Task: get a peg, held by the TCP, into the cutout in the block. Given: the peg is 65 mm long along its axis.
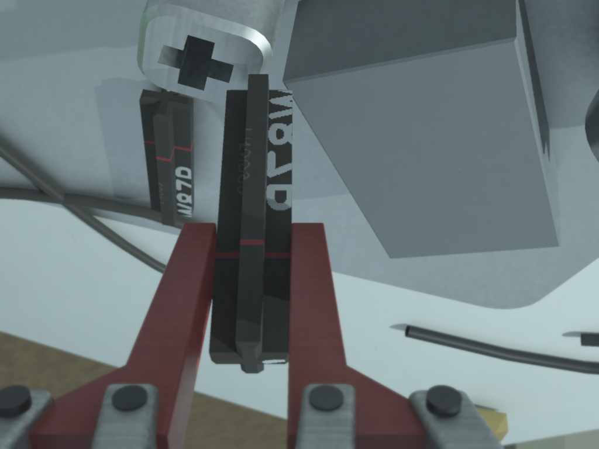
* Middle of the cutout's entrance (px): [195, 63]
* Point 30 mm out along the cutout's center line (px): [164, 170]
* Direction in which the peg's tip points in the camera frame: [0.00, -0.86, 0.51]
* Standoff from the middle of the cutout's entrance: 3.0 mm
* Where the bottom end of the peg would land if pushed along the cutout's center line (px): [262, 83]
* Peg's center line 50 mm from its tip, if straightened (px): [217, 287]
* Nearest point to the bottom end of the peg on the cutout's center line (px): [192, 73]
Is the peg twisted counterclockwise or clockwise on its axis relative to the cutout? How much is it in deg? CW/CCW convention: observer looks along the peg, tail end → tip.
Counterclockwise, 15°
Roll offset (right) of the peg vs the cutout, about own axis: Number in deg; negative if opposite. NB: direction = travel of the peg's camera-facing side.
-15
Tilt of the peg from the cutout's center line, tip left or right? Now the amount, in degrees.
Left, 8°
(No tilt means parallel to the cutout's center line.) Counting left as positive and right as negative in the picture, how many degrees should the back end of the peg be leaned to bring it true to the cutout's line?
8°
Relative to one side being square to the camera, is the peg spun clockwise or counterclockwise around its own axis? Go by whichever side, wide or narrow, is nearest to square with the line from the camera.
Counterclockwise
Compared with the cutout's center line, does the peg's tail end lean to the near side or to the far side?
Near side
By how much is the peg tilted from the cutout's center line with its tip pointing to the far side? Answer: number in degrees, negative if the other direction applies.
2
